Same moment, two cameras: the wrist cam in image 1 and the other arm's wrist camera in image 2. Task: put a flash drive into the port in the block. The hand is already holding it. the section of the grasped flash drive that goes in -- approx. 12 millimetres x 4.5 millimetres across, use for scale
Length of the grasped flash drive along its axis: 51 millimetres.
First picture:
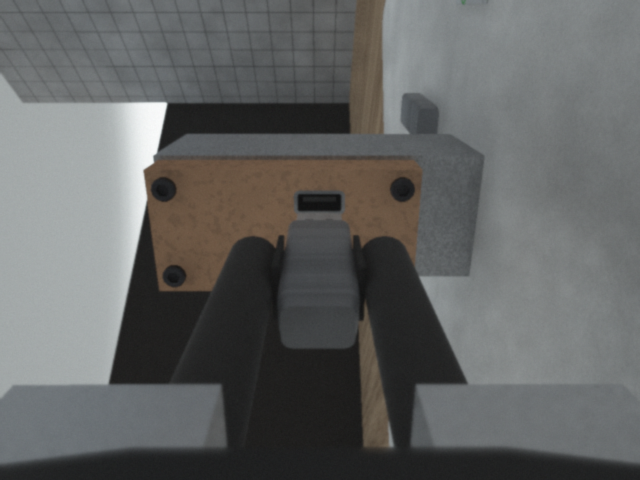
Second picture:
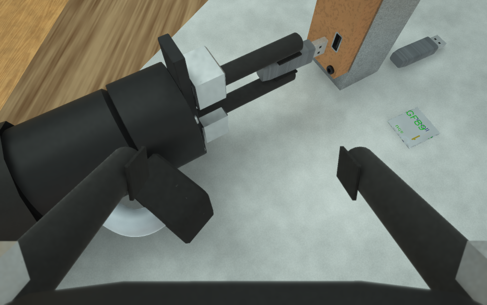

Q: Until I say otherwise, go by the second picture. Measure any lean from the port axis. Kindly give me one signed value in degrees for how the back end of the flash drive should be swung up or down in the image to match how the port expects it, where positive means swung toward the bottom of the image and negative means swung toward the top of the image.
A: +2°
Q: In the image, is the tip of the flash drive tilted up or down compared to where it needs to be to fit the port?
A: down
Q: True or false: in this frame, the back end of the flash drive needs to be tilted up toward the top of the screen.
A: False
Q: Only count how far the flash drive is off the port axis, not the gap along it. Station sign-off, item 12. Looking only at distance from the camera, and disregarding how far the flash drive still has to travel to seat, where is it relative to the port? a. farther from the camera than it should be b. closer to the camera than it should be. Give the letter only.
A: a
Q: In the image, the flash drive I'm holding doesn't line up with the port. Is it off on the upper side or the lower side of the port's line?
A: upper
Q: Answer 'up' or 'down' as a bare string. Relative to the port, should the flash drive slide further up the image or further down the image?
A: down
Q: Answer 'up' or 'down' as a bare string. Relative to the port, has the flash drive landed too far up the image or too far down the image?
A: up
